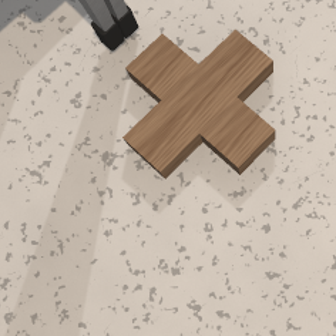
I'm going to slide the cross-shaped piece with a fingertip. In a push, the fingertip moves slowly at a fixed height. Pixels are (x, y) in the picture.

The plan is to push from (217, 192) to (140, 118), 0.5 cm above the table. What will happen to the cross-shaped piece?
It slides, and turns clockwise by about 40° (seen from above).
